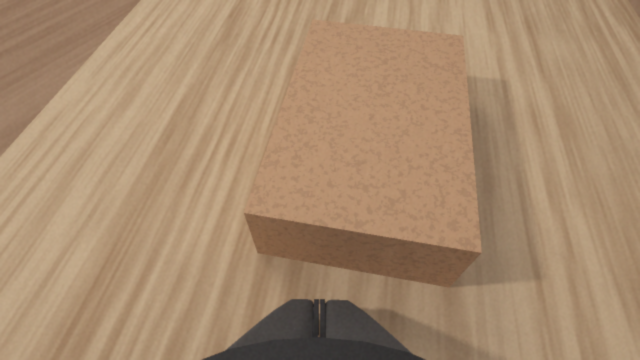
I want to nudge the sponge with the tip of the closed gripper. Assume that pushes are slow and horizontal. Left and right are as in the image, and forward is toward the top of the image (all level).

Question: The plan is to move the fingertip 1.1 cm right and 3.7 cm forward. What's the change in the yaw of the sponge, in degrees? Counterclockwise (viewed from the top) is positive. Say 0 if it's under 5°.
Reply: 0

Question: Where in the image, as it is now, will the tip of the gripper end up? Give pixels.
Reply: (348, 214)
